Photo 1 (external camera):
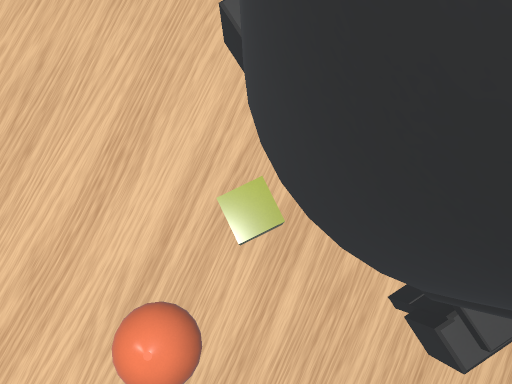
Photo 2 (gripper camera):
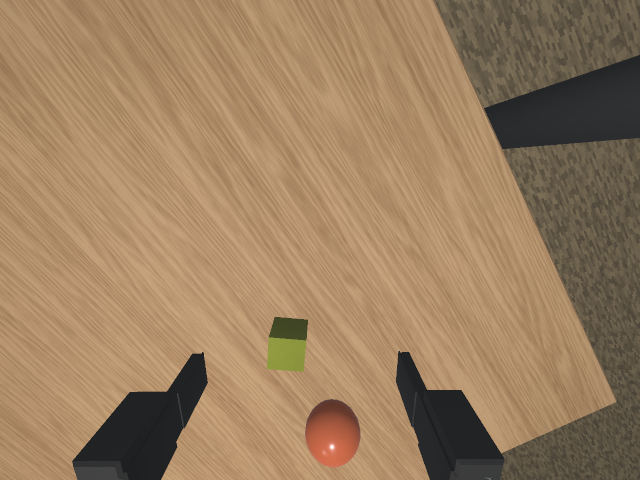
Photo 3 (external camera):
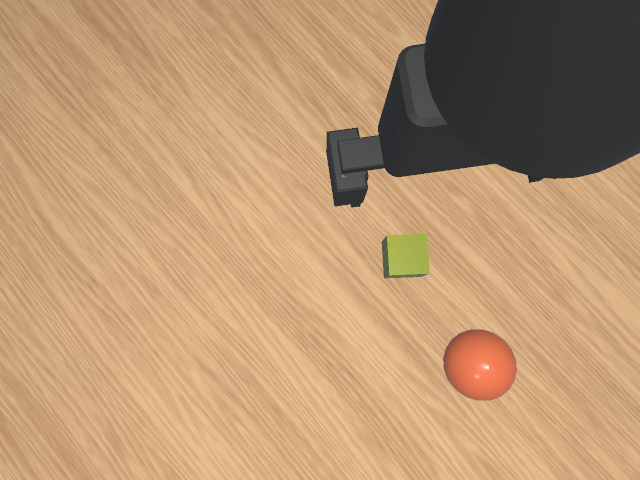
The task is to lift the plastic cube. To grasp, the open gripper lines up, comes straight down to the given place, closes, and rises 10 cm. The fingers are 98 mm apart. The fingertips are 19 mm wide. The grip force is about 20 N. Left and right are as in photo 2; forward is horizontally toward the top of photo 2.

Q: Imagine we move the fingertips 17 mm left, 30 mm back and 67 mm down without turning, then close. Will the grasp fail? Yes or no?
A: No

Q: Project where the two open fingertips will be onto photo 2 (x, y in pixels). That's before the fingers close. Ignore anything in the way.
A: (223, 338) and (349, 337)

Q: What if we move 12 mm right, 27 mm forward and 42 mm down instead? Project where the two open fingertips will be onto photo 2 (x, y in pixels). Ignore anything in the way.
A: (246, 285) and (400, 284)

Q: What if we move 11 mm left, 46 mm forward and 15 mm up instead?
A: (154, 300) and (389, 299)

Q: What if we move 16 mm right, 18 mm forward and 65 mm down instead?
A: (260, 281) and (395, 280)

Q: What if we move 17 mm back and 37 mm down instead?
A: (231, 348) and (379, 348)

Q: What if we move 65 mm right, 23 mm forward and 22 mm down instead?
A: (331, 305) and (504, 304)

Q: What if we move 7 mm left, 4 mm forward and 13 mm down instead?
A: (202, 344) and (378, 343)
